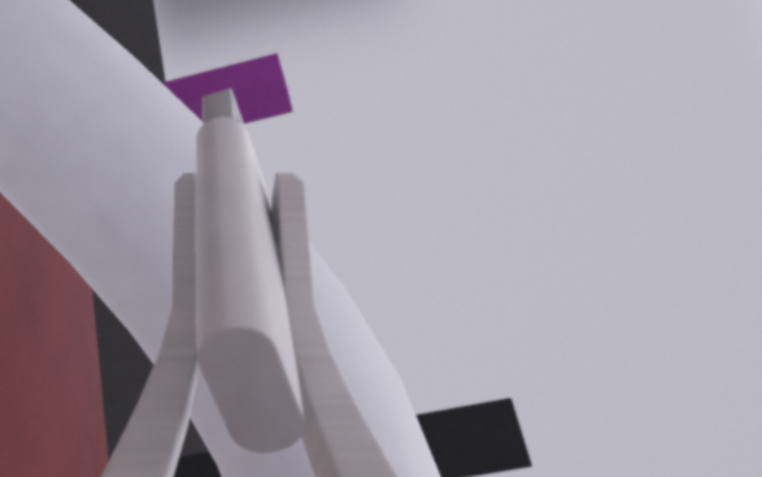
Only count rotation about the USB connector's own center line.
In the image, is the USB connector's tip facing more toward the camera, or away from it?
away

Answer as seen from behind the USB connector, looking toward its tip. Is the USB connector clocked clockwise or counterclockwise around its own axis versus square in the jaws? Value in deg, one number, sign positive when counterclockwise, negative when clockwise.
19
